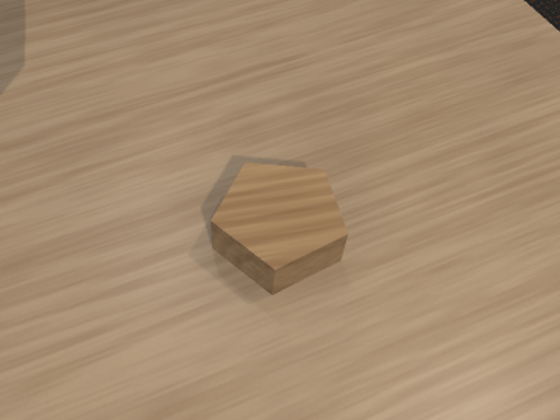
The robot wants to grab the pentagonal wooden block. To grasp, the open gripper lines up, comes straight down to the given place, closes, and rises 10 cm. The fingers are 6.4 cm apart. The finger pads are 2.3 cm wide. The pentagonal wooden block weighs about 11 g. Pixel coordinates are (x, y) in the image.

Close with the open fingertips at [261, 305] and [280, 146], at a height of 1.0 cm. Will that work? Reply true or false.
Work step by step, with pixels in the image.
Way in: clear.
The fingers overlap it by 0.6 cm from their tips.
Width at the pads: 4.0 cm
Once gripped, the pads press on it head-on.
Weight: about 11 g
Center of mass: [279, 223], 0.3 cm horizontally from the middle of where it's gripped
The pads can hold that.
Answer: true
